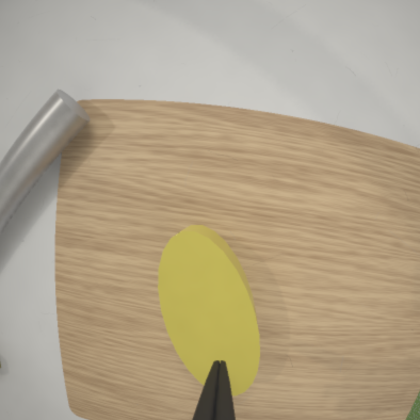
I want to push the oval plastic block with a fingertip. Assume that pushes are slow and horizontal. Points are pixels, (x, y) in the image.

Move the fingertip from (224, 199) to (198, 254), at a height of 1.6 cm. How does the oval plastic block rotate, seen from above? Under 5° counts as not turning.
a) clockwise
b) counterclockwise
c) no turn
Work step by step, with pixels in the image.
In the image, it goes mostly down.
The center of mass is at (212, 312).
The push's line passes left of the center of mass.
Pushing down, left of the center of mass, turns it counterclockwise.
Answer: b
